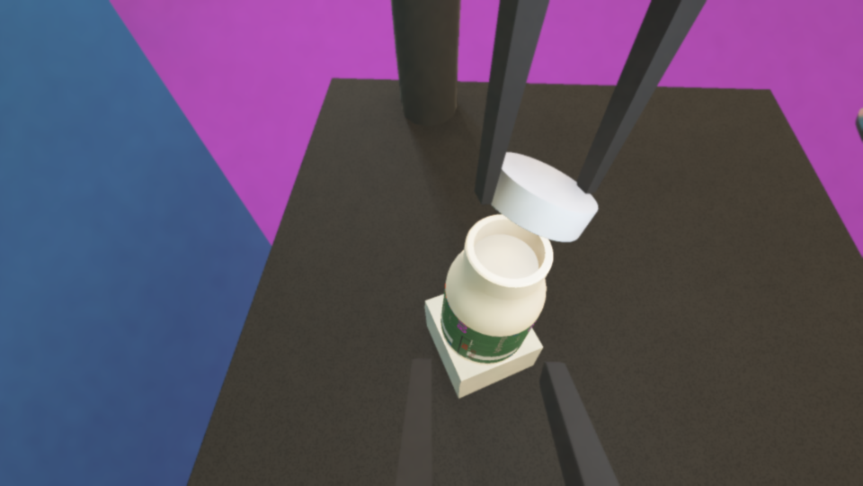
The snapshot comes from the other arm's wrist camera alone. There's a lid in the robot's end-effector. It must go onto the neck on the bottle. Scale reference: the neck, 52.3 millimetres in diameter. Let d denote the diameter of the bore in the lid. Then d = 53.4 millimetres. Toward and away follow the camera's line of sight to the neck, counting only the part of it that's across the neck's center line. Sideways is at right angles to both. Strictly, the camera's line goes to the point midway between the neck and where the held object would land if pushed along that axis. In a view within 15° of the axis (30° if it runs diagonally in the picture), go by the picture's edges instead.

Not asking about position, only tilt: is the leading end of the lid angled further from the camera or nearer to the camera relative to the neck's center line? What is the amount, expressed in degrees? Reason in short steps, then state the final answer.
If it were straight, the lid would be seen about 43° from end-on
It's seen about 70° from end-on
Its back end leans 70 - 43 = 27° further from the camera, so its leading end points nearer to the camera
So: nearer, 27 deg
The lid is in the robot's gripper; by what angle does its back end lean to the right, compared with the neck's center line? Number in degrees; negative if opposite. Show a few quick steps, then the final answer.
Leading end at (530, 208)
10 mm back along its center line: (540, 192)
If it were straight, that would be at (535, 195)
The difference has a component of 3.5 px to the right
At about 1.99 px/mm, that's 3.5 / 1.99 = 1.8 mm
Its back end leans asin(1.8 / 10) = 10° that way, so its leading end points to the left
So: 10
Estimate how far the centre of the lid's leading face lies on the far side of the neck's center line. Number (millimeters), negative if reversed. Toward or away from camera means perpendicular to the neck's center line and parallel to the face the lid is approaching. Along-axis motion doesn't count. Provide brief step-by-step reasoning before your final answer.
Leading end at (530, 208), neck at (509, 247)
Gap along the axis ≈ 34.7 mm
Pushed straight on, it lands at (516, 245)
Its miss has a component of 4.2 px further from the camera
Scale that way ≈ 1.35 px/mm
Offset = 4.2 / 1.35 = 3.1 mm
So: 3.1
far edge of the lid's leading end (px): (532, 190)
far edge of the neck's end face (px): (520, 217)
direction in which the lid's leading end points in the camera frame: [-0.37, 0.77, 0.51]
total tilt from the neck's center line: 28 deg
